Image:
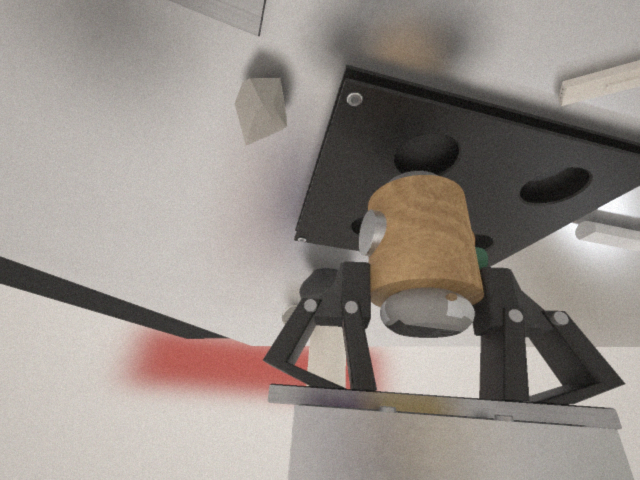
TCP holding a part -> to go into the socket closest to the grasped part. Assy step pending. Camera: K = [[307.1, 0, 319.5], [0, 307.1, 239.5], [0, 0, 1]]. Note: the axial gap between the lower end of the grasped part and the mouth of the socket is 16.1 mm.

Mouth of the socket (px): (425, 159)
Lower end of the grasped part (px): (413, 190)
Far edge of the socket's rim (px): (427, 178)
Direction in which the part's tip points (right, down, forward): [0.07, -0.88, 0.48]
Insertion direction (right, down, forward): [0.07, -0.88, 0.48]
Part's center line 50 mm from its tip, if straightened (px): (422, 290)
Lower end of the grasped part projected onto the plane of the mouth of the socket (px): (410, 165)

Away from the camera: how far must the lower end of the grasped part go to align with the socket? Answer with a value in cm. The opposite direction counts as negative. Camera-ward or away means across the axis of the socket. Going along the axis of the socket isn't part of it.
-0.21

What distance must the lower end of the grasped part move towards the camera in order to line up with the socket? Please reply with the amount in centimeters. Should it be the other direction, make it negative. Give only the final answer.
0.21
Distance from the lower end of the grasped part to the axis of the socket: 0.77 cm
